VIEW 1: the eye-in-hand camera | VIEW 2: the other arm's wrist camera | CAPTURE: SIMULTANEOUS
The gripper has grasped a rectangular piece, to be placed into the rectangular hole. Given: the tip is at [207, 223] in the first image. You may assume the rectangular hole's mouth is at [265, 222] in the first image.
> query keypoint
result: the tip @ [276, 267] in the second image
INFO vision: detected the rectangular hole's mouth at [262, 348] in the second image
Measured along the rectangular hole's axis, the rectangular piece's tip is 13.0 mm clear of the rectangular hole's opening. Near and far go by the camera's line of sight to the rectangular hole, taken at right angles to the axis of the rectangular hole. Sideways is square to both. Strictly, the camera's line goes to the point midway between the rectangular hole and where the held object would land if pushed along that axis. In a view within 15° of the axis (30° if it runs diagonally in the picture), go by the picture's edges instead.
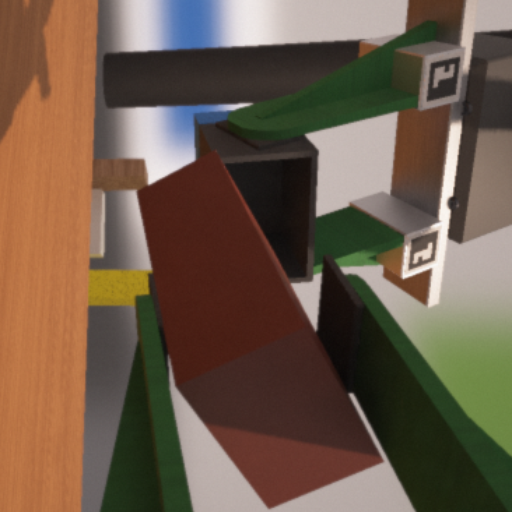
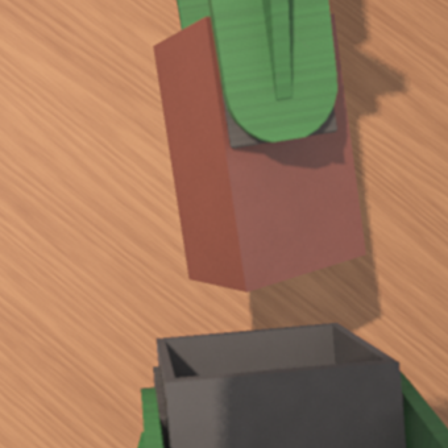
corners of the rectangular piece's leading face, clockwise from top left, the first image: [135, 191], [215, 149], [274, 253], [200, 288]
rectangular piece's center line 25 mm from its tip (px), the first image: [234, 292]
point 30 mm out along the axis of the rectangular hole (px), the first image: [302, 291]
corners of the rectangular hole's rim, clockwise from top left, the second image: [164, 339], [332, 325], [384, 359], [174, 378]
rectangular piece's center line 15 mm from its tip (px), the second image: [267, 204]
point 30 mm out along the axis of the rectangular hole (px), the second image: [251, 200]
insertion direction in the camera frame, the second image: [0.08, 1.00, 0.02]
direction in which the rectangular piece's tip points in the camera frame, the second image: [0.16, 0.99, 0.06]
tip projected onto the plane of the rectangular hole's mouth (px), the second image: [280, 321]
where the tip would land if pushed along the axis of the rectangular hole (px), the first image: [198, 198]
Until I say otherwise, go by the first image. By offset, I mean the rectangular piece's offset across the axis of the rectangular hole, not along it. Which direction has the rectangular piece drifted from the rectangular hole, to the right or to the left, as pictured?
It has drifted to the left.
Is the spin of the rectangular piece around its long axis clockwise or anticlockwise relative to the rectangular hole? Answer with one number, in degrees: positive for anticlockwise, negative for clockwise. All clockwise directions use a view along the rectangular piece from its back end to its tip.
26
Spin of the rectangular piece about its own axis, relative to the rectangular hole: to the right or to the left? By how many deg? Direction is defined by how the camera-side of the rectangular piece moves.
26° left
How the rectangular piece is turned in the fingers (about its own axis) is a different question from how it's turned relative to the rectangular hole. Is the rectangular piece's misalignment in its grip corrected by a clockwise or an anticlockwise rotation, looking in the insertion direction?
Clockwise
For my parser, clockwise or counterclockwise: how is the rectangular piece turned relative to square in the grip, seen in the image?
counterclockwise
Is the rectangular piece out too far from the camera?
No
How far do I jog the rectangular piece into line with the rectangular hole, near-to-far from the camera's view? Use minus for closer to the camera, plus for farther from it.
+15.0 mm
